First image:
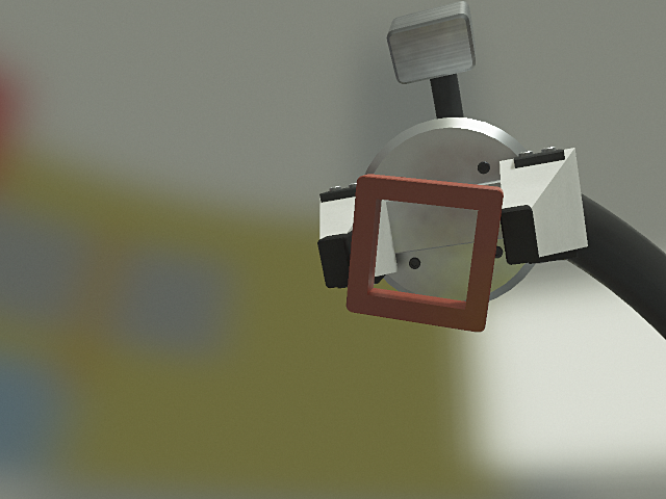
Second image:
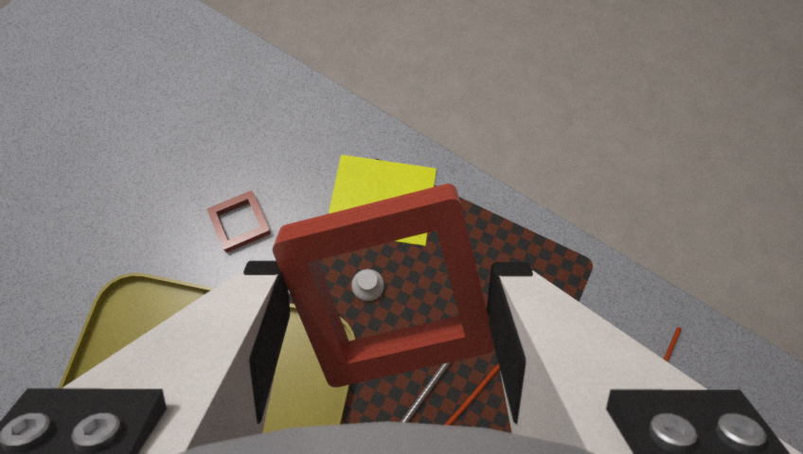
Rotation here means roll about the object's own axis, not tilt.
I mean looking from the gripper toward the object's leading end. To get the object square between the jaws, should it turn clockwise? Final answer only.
yes
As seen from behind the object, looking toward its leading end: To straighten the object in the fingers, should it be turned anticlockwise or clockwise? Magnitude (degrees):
16° clockwise
